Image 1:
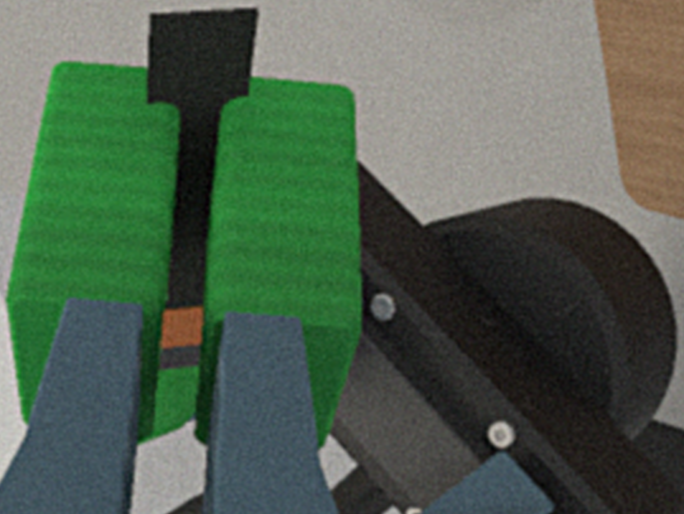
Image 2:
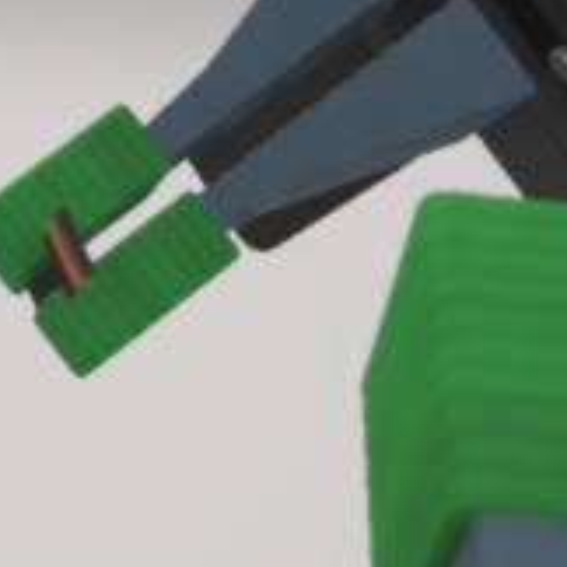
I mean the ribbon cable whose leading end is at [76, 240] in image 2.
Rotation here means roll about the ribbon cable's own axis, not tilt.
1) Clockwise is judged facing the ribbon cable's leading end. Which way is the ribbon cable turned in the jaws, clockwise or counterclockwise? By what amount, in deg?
clockwise, 13 degrees
